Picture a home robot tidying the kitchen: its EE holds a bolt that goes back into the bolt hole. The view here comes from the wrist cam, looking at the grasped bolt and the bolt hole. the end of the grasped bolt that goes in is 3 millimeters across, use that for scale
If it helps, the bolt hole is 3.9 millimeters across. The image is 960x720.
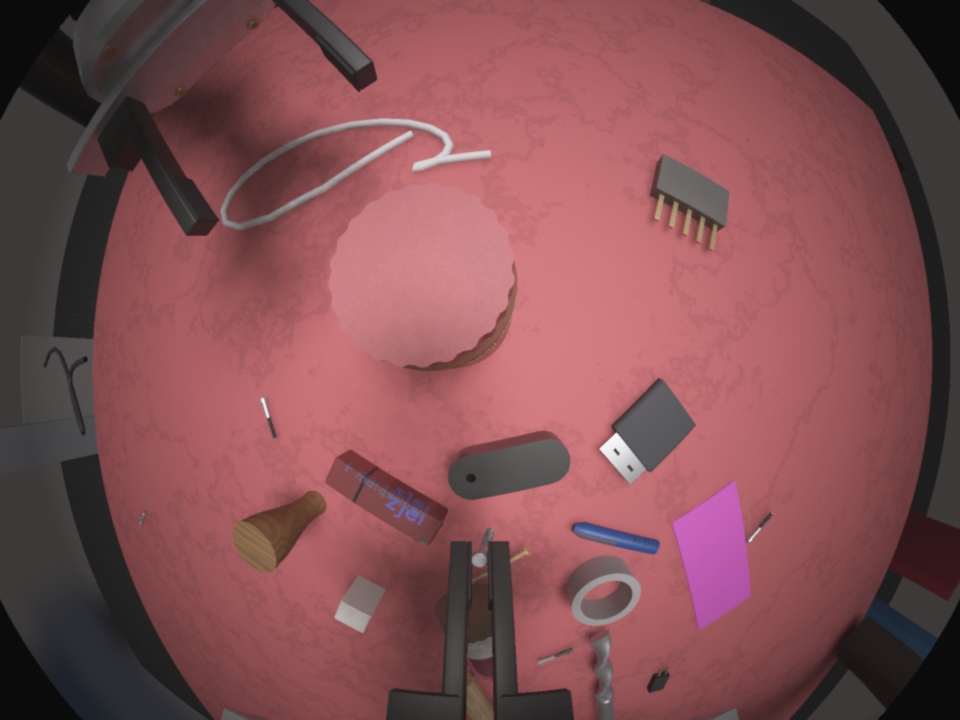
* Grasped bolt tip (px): (490, 531)
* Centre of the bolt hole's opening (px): (470, 478)
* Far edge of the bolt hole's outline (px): (470, 482)
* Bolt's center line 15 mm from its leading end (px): (483, 550)
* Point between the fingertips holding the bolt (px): (480, 549)
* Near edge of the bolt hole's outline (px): (471, 473)
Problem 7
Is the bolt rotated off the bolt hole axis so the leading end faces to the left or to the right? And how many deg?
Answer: 7° right
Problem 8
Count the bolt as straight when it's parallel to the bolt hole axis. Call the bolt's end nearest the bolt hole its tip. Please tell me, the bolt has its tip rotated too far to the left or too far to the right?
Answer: Too far to the right.
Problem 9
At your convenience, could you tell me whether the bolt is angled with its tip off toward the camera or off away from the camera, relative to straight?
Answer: Away
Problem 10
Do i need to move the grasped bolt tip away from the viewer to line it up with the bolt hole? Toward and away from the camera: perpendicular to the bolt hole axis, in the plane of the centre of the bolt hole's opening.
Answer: No
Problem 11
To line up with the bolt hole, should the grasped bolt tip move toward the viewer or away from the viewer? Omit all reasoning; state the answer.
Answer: Toward
